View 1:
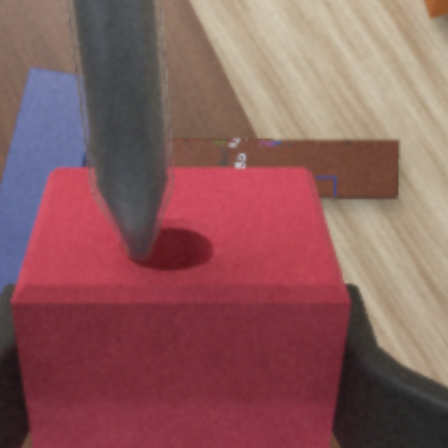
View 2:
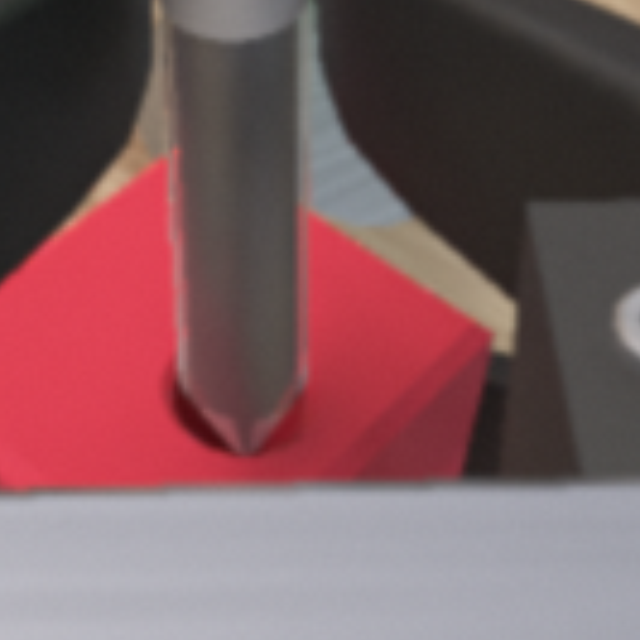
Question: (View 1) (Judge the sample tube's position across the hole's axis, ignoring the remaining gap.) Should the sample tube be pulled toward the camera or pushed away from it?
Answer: pushed
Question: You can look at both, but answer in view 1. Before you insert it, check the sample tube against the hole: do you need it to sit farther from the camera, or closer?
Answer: Farther
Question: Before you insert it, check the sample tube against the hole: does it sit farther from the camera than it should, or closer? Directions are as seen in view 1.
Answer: Closer
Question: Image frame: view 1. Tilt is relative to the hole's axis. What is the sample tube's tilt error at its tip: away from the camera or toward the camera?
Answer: The tip is off by 5° toward the camera.
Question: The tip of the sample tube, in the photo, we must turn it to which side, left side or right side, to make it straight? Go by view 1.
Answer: left
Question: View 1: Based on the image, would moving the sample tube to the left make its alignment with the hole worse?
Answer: Yes
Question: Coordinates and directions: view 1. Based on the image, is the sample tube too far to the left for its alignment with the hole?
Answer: Yes
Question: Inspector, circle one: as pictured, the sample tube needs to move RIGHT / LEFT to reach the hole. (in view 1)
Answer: Right
